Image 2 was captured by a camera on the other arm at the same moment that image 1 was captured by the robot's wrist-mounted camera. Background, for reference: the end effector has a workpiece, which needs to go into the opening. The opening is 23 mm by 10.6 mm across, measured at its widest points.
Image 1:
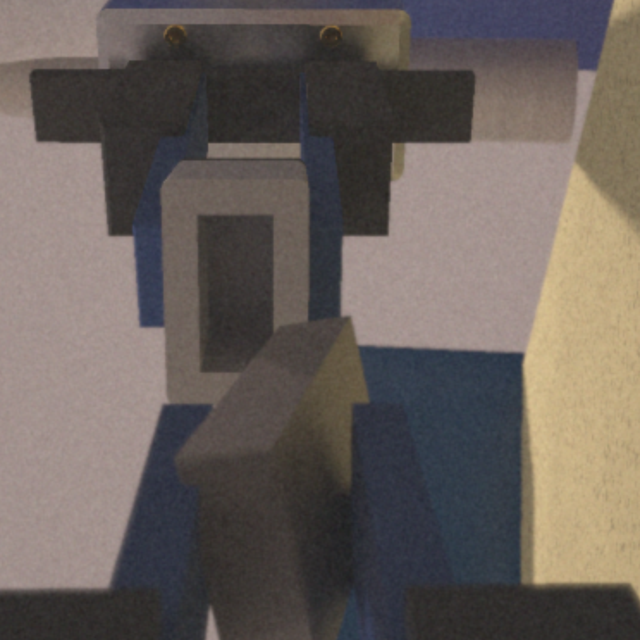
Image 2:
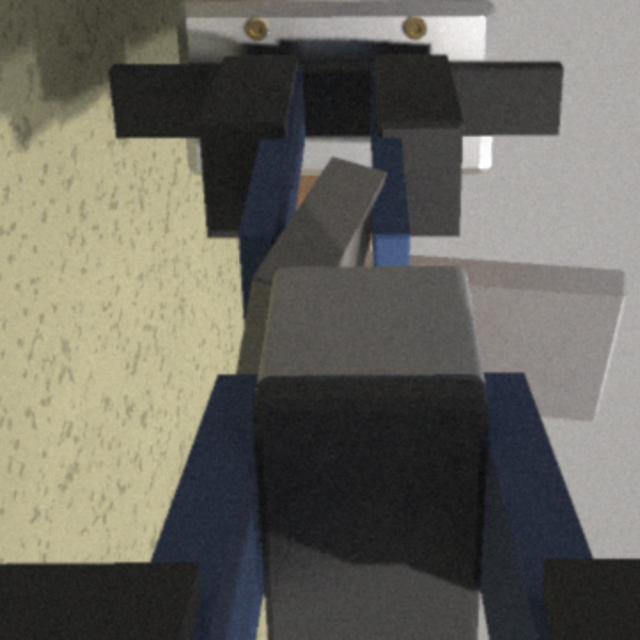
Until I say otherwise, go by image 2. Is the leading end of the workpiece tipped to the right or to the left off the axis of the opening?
left
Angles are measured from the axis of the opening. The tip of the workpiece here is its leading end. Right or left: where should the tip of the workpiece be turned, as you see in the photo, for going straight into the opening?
right
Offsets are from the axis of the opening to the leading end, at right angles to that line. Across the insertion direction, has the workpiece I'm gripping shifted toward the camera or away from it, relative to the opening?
It has shifted away from the camera.
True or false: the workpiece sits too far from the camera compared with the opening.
True
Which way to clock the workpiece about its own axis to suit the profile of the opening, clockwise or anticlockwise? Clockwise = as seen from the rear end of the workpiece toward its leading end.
clockwise
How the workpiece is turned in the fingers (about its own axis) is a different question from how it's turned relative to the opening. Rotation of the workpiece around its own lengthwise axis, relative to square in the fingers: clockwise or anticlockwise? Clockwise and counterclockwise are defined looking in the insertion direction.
anticlockwise
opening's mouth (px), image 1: [236, 294]
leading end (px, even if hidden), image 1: [333, 402]
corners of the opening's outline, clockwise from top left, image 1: [196, 214], [273, 214], [274, 372], [199, 372]
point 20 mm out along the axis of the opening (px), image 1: [228, 336]
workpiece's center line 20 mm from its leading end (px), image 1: [299, 469]
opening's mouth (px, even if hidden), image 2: [371, 395]
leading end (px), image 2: [272, 355]
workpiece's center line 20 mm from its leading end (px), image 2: [313, 282]
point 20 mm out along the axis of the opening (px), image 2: [370, 302]
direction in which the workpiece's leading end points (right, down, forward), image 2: [-0.21, 0.43, -0.88]
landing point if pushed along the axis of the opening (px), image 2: [258, 456]
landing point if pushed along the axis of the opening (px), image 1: [327, 351]
